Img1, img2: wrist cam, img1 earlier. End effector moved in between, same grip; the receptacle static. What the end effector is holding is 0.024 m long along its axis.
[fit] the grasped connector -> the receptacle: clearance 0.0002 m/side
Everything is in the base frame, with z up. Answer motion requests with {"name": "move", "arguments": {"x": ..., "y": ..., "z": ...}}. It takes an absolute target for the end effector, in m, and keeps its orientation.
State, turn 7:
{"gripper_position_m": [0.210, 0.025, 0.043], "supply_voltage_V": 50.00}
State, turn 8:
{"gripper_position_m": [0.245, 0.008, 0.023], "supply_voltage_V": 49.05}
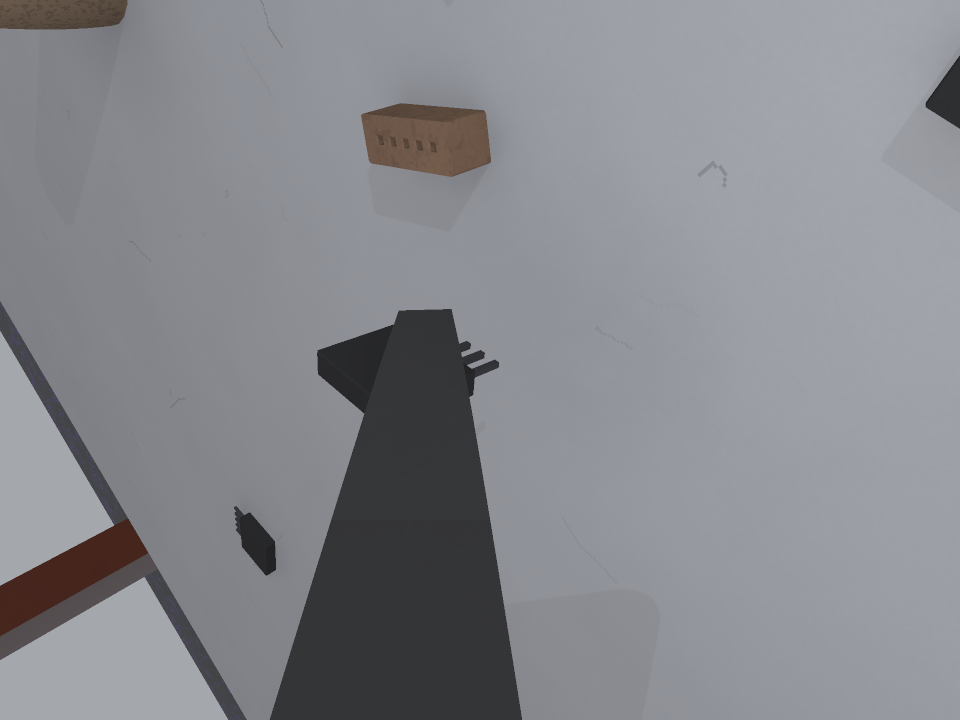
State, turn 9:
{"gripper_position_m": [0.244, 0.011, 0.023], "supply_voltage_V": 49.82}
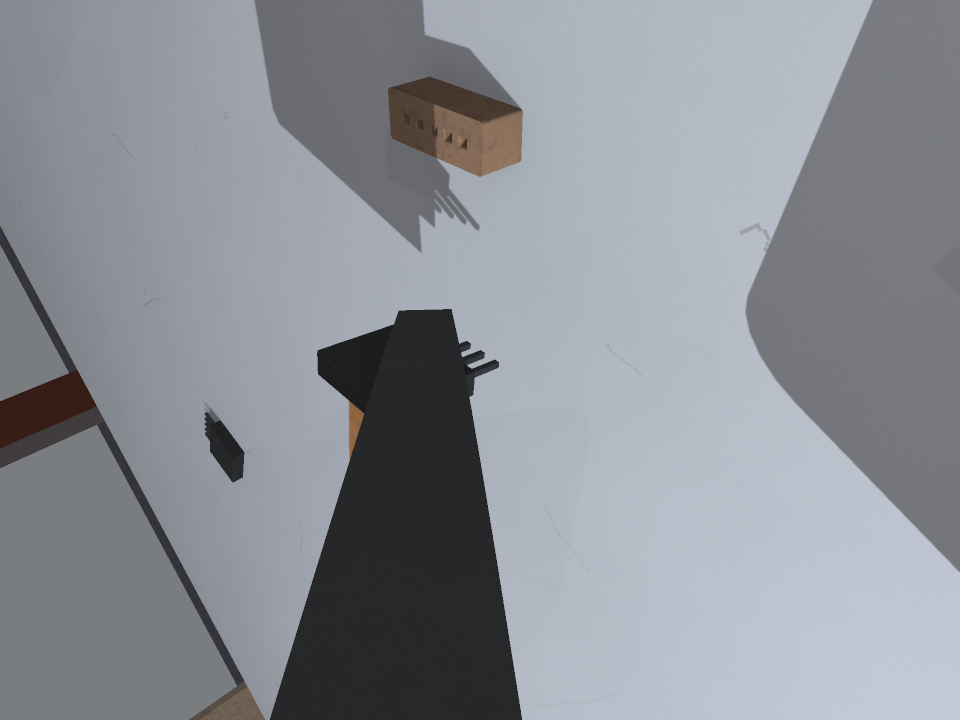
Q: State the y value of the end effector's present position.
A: 0.011 m
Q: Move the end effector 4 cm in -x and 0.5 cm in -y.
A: {"name": "move", "arguments": {"x": 0.204, "y": 0.006, "z": 0.023}}
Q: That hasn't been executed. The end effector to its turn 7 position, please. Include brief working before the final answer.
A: Now at [0.244, 0.011, 0.023]
Move by [-0.034, 0.014, 0.020]
x: 0.244 - 0.034 = 0.210
y: 0.011 + 0.014 = 0.025
z: 0.023 + 0.020 = 0.043
Final answer: {"name": "move", "arguments": {"x": 0.210, "y": 0.025, "z": 0.043}}
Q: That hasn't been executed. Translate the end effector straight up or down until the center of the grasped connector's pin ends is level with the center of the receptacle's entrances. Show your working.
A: Now at [0.244, 0.011, 0.023]
Move by [0.000, 0.000, -0.007]
x: 0.244 + 0.000 = 0.244
y: 0.011 + 0.000 = 0.011
z: 0.023 - 0.007 = 0.016
Final answer: {"name": "move", "arguments": {"x": 0.244, "y": 0.011, "z": 0.016}}
